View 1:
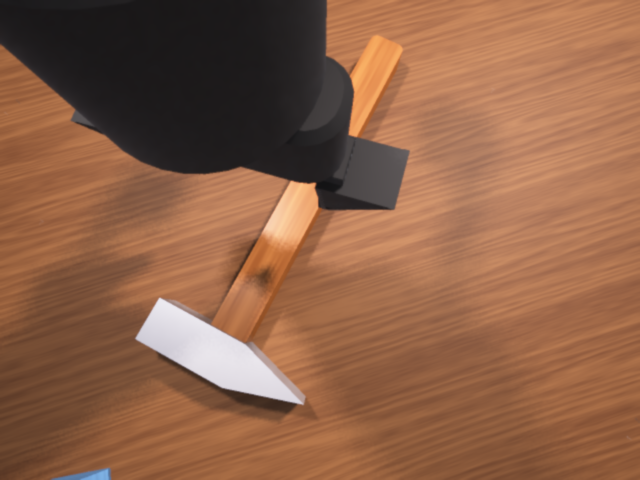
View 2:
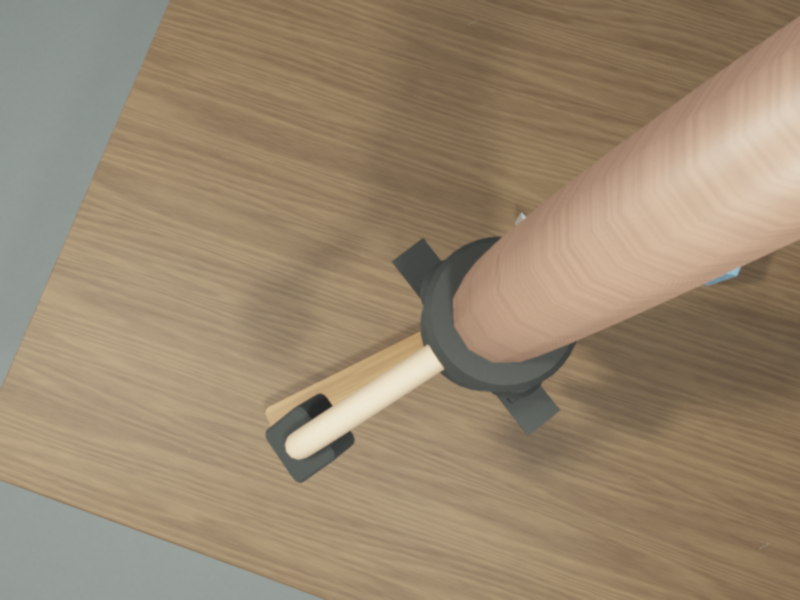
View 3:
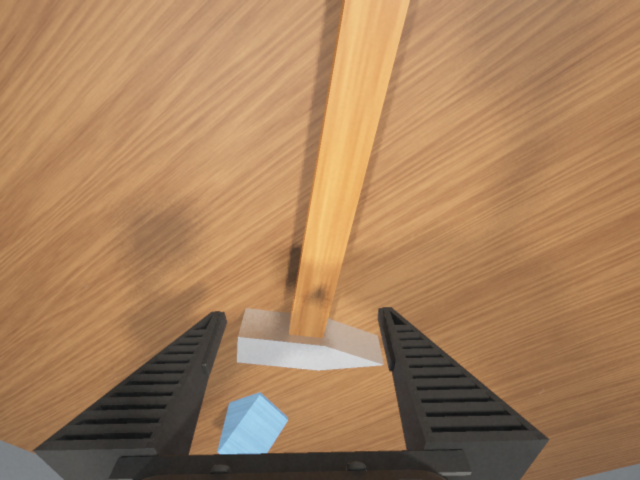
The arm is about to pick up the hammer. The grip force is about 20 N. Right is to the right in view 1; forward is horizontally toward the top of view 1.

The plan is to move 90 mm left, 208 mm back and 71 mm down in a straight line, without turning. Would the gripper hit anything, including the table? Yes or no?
Yes
